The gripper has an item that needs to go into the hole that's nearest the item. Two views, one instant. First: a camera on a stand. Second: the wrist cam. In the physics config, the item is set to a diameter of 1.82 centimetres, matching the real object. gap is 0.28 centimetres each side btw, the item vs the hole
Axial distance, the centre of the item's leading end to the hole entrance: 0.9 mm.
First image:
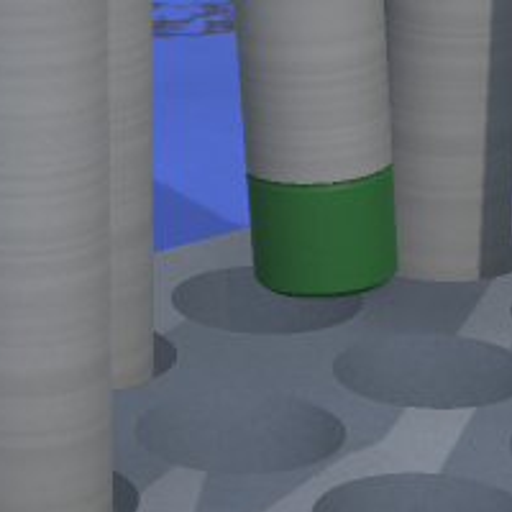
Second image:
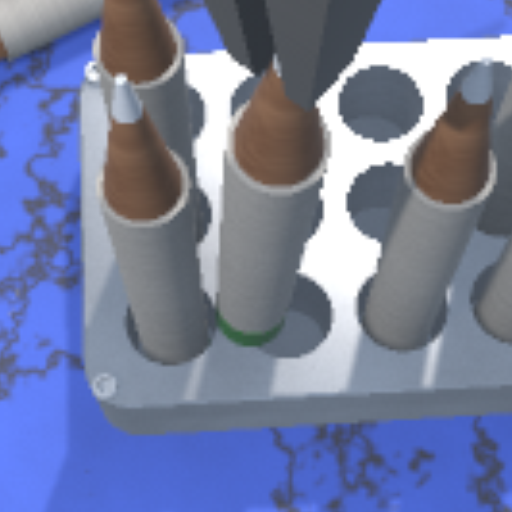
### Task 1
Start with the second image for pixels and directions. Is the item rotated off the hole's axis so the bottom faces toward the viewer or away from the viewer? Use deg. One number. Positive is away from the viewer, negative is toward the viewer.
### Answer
+4.3

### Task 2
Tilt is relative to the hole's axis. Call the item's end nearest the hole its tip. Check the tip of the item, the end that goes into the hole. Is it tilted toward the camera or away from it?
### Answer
Away from it

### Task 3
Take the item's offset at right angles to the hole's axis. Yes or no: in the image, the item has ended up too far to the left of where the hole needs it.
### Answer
Yes

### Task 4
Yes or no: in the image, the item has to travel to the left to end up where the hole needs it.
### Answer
No

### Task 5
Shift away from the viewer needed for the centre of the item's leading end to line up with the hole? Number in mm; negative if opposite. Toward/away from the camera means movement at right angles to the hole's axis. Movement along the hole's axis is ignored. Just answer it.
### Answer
0
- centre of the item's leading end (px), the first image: [326, 277]
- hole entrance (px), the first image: [267, 299]
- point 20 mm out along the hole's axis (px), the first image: [269, 142]
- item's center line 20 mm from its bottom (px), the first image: [316, 121]
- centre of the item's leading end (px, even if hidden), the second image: [250, 313]
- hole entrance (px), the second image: [286, 314]
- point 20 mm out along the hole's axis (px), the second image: [288, 287]
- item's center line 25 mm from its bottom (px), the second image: [255, 286]
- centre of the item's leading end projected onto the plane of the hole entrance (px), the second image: [250, 314]
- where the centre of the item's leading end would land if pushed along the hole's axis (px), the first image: [326, 284]
